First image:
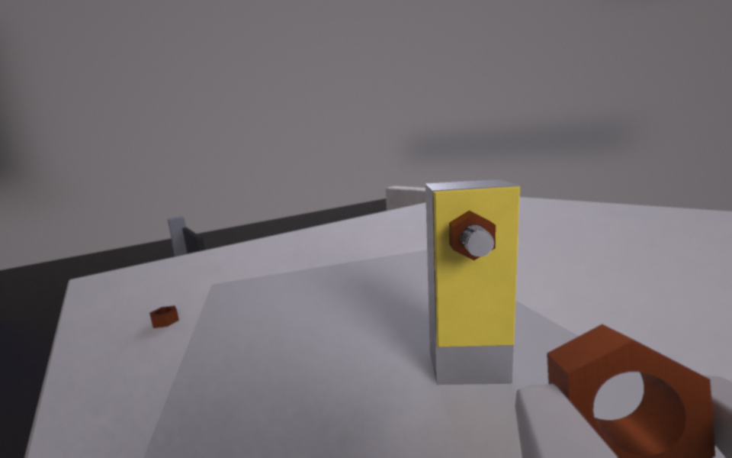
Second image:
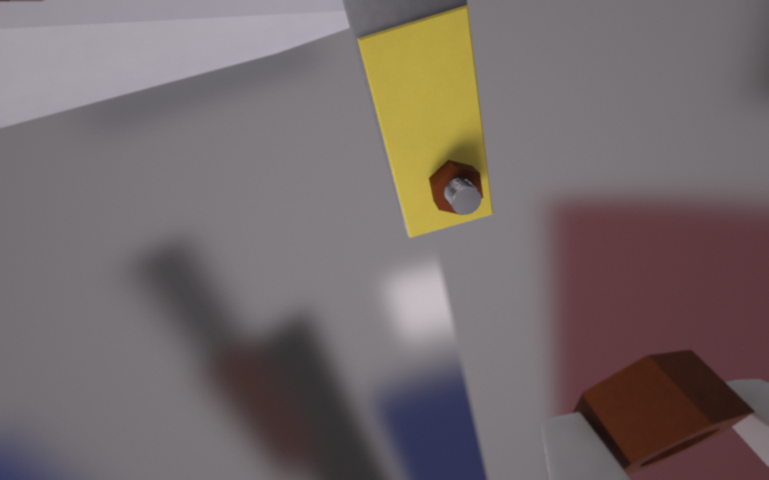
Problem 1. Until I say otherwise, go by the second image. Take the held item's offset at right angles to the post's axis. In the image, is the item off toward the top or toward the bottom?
Top
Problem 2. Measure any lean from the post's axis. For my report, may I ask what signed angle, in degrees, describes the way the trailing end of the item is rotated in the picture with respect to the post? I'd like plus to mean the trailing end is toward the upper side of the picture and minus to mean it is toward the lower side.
-13°
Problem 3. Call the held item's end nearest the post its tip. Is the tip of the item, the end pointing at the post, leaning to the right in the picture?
No
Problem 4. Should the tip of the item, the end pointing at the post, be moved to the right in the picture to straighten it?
Yes
